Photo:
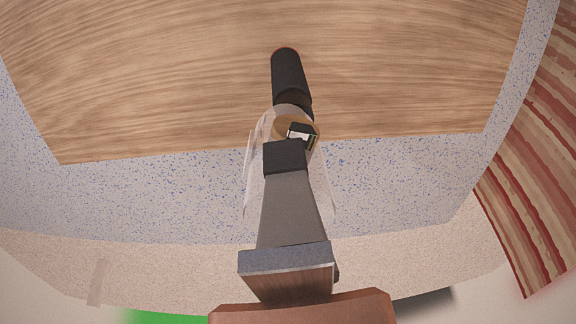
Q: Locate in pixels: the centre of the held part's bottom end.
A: (284, 123)

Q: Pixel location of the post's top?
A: (295, 120)

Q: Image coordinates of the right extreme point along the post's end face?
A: (314, 117)

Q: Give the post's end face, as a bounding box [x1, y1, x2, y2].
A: [276, 104, 314, 135]

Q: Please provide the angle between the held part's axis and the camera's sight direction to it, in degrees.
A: 35

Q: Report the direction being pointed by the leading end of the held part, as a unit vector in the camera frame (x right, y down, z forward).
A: [-0.04, -0.69, 0.72]

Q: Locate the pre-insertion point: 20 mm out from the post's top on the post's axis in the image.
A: (298, 139)

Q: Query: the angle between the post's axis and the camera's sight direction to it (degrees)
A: 36

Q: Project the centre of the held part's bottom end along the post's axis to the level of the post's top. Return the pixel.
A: (284, 119)

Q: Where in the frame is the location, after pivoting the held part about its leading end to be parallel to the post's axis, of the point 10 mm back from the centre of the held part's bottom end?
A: (285, 133)

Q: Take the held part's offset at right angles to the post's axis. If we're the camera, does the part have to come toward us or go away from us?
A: away from us

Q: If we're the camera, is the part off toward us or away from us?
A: toward us

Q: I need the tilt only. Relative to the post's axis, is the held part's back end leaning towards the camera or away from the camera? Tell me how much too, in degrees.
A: 1 deg towards

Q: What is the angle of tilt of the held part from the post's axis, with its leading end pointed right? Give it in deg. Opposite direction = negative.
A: 2
